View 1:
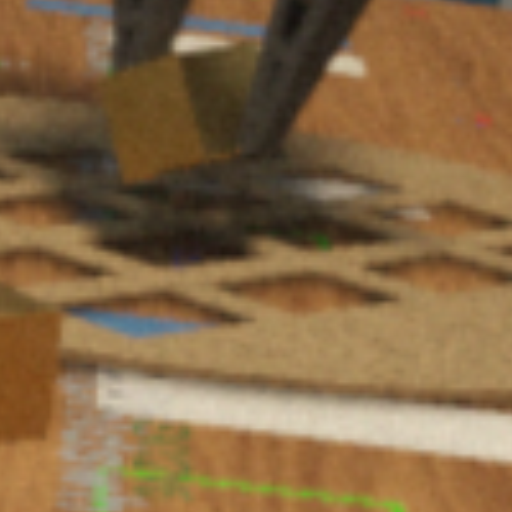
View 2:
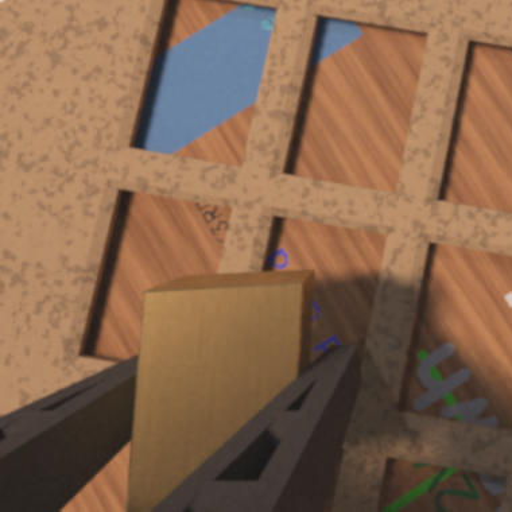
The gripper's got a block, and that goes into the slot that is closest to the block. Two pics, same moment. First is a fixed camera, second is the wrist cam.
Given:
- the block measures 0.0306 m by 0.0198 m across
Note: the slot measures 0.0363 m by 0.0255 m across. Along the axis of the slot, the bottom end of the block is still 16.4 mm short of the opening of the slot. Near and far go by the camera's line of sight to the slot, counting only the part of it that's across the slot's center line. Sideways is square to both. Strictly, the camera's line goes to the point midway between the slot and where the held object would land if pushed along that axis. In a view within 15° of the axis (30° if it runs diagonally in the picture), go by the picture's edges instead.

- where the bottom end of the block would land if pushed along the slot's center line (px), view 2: (302, 334)
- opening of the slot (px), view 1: (174, 244)
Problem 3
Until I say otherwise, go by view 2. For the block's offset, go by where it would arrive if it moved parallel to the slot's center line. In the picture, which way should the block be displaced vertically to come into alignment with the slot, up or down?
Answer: Up
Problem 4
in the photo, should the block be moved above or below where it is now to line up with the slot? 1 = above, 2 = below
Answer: 1
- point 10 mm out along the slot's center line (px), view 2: (279, 320)
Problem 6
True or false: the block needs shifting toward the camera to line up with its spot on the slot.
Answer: True
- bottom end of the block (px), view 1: (204, 163)
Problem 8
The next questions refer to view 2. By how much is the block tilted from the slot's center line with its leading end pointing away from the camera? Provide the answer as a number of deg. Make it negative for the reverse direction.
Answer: 25
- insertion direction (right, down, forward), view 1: [-0.12, 0.93, 0.34]
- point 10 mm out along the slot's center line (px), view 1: (181, 195)
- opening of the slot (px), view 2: (309, 309)
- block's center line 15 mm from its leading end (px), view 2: (229, 379)
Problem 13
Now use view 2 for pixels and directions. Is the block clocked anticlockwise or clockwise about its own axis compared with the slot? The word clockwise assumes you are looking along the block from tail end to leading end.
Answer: anticlockwise
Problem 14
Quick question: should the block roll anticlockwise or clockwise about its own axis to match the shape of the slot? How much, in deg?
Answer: 10° clockwise
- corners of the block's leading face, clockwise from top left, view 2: (186, 274), (315, 268), (306, 434), (172, 455)
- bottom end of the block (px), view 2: (248, 356)
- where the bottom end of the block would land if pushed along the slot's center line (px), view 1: (193, 242)
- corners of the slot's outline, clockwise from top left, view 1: (67, 235), (186, 223), (279, 252), (161, 266)
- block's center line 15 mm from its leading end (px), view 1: (185, 89)
